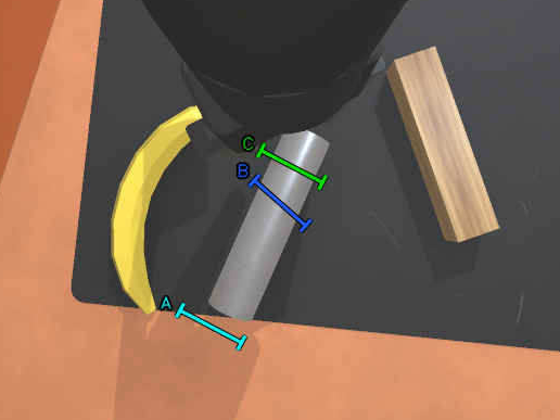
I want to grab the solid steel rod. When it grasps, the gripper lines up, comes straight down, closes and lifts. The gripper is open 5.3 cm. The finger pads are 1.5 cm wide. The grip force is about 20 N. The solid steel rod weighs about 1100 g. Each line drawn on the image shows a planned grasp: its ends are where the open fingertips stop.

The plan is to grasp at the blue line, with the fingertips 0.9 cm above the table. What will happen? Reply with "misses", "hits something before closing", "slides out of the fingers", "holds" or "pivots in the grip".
pivots in the grip
